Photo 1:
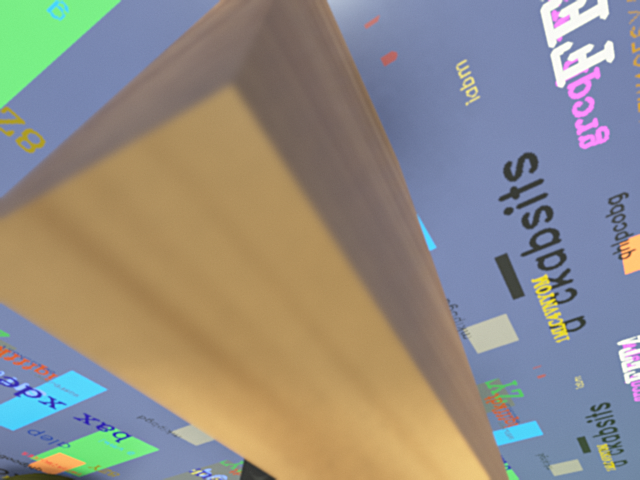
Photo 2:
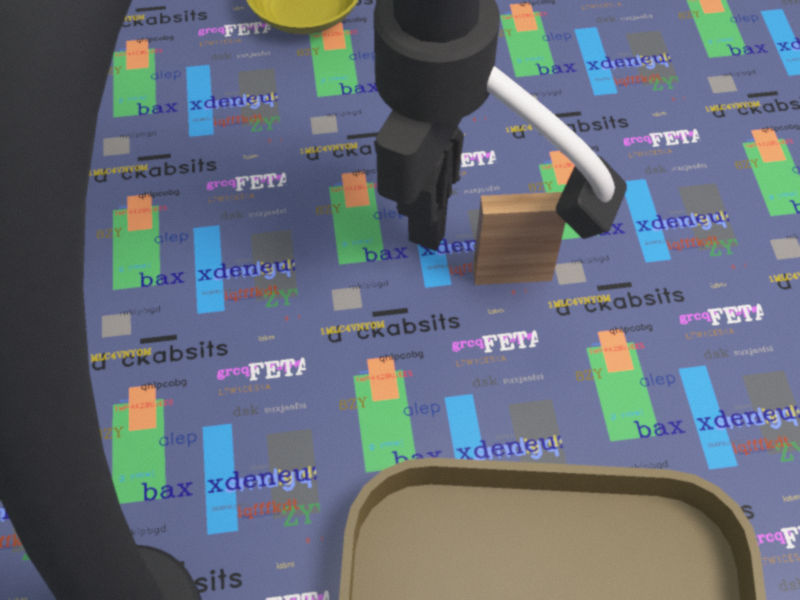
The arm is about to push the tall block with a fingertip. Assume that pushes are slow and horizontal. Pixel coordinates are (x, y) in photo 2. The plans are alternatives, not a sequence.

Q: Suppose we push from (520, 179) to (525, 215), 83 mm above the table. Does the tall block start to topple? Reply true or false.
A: true

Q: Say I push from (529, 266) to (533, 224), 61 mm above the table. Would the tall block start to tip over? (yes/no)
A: yes
